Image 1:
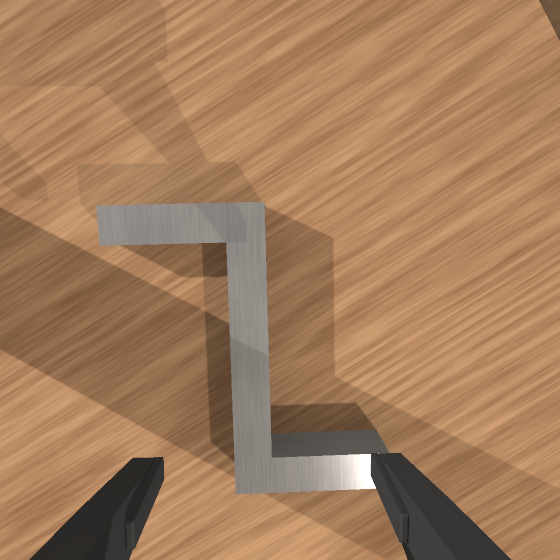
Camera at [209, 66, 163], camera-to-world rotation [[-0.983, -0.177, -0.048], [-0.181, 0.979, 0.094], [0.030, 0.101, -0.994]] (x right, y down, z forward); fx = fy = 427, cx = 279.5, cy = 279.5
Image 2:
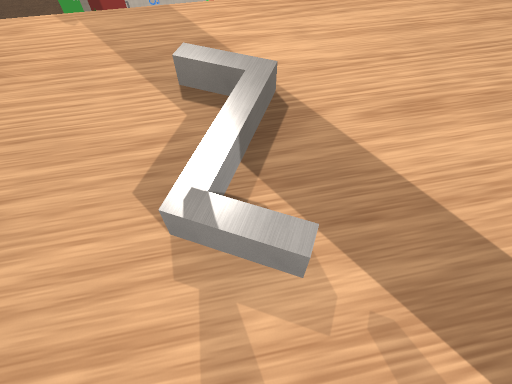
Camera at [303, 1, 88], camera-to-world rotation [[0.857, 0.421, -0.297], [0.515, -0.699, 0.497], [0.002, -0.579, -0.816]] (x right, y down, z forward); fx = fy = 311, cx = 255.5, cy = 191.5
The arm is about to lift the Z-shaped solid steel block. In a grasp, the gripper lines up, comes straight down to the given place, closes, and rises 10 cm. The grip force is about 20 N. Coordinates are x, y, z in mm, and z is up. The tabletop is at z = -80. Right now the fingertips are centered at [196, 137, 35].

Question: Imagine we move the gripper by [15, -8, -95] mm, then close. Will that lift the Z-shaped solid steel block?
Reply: Yes.

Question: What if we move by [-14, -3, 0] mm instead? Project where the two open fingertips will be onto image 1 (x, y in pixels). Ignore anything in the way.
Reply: [211, 465] and [416, 461]

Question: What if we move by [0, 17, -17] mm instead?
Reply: [168, 487] and [349, 483]

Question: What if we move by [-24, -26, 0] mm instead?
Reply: [254, 401] and [461, 398]

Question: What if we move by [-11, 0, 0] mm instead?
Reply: [197, 472] and [402, 469]
